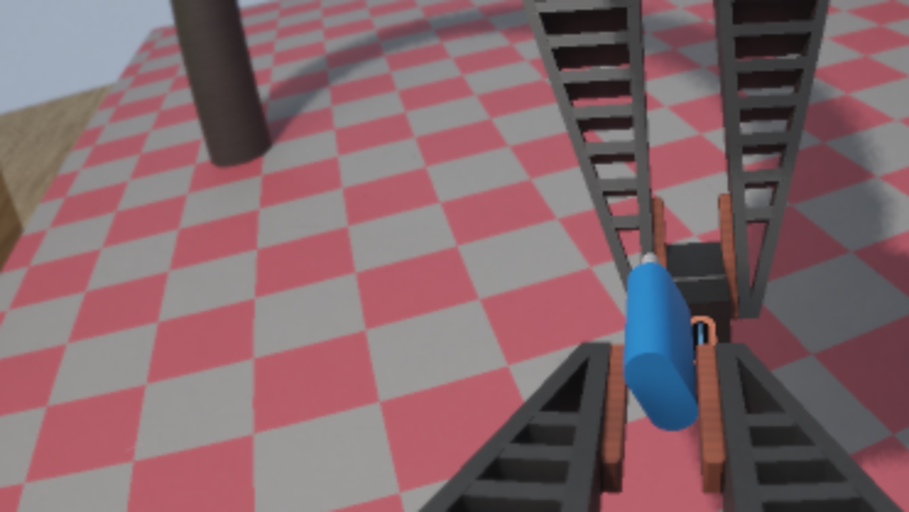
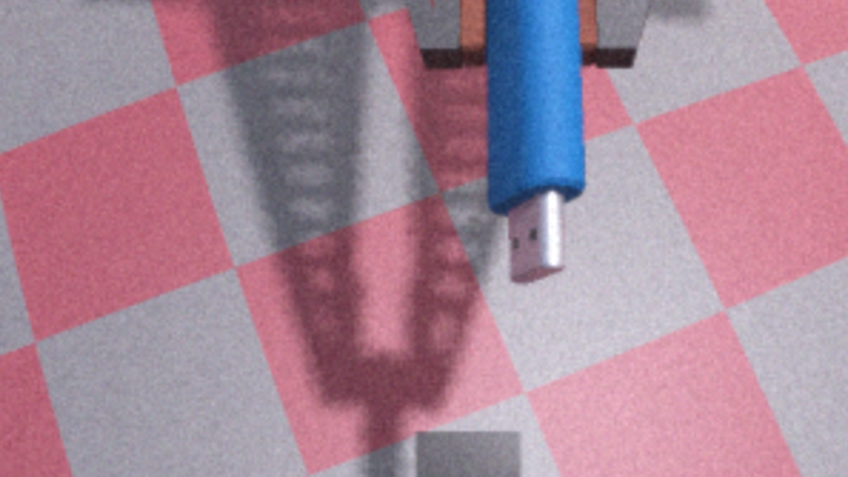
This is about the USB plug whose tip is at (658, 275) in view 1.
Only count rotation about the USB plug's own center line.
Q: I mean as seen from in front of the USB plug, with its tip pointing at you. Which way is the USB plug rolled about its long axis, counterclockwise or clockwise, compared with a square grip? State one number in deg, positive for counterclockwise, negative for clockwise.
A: -27
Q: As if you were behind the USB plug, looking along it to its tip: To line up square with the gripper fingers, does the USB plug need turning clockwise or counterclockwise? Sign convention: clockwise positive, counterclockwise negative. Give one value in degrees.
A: 27
